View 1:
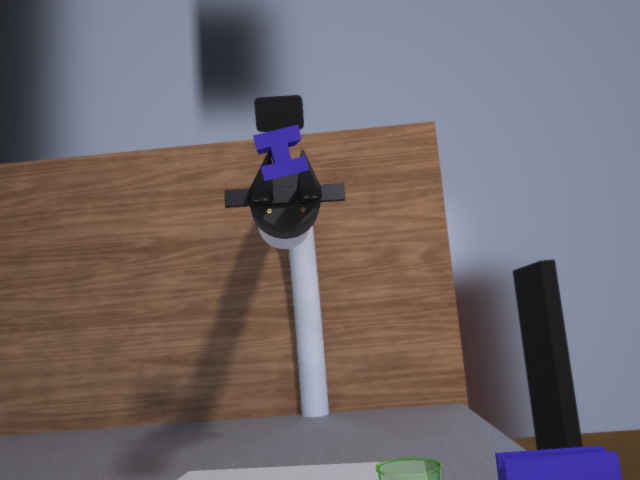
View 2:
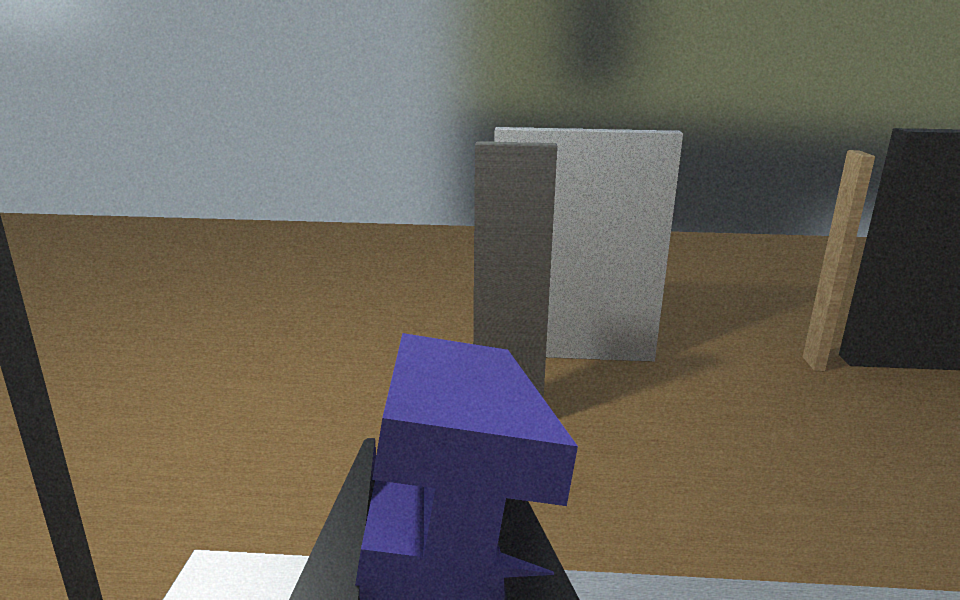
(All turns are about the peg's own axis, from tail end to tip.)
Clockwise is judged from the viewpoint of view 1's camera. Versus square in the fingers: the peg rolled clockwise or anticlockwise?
Anticlockwise
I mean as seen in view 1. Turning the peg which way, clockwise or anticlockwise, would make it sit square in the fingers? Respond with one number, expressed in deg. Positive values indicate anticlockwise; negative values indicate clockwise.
-10
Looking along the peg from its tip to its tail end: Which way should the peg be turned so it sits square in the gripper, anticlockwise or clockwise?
Clockwise
